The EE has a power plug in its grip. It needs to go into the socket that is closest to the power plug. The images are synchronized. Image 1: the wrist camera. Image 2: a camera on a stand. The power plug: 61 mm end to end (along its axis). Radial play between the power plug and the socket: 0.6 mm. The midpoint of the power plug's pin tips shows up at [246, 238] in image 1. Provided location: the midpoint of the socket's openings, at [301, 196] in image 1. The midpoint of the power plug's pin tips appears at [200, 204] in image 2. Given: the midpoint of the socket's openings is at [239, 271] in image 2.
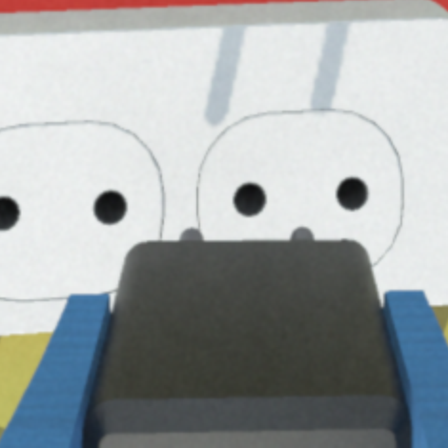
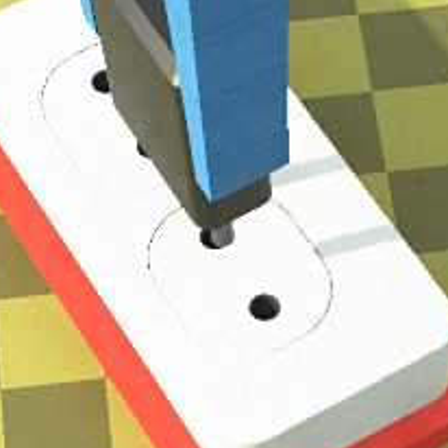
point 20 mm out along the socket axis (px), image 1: [314, 241]
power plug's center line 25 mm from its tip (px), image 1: [247, 315]
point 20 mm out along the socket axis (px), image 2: [237, 213]
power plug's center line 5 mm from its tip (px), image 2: [197, 188]
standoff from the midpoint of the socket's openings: 11.2 mm
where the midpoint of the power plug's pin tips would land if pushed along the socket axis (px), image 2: [201, 237]
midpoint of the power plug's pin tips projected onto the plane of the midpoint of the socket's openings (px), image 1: [243, 212]
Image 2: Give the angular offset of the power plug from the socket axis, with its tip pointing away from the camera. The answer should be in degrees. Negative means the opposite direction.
-2
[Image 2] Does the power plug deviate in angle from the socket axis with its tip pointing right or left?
right
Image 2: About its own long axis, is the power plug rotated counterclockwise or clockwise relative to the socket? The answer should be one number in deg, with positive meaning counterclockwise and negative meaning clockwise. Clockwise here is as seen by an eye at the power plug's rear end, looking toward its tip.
-2
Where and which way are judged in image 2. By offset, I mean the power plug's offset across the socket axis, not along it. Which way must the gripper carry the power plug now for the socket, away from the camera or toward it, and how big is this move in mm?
Toward the camera, 8.3 mm.
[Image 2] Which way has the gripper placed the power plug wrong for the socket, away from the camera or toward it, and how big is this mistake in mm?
Away from the camera, 8.3 mm.
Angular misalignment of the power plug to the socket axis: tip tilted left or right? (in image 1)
right
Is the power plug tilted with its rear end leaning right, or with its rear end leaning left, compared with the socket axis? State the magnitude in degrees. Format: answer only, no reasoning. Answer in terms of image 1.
3° left
